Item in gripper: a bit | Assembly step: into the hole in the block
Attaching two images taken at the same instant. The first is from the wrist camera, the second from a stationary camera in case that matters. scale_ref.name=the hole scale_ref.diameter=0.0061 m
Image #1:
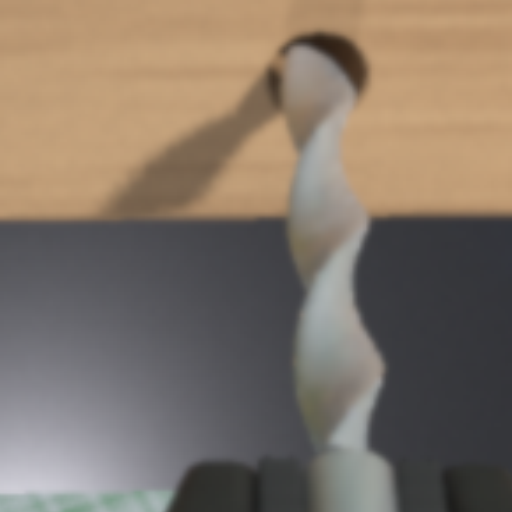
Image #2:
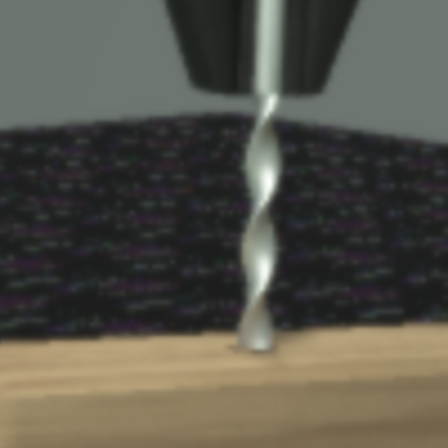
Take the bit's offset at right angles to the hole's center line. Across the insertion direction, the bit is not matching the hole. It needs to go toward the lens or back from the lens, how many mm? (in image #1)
Back from the lens, 0.8 mm.
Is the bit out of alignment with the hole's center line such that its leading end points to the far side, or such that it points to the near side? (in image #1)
Near side
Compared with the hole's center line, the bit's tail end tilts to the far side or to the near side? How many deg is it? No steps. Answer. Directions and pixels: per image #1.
3.0° to the far side
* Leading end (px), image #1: (316, 68)
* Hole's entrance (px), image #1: (317, 77)
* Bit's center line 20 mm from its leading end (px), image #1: (333, 296)
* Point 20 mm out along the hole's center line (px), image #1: (347, 288)
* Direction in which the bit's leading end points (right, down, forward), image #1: [0.01, -0.51, 0.86]
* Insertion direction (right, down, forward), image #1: [-0.03, -0.46, 0.89]
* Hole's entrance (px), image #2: (251, 348)
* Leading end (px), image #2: (255, 347)
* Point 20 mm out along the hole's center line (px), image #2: (257, 192)
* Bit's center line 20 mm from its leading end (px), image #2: (261, 190)
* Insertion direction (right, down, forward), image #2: [-0.04, 0.99, 0.12]
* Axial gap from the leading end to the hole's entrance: 0.2 mm
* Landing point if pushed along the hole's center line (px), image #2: (255, 349)
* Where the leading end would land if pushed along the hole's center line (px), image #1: (316, 66)
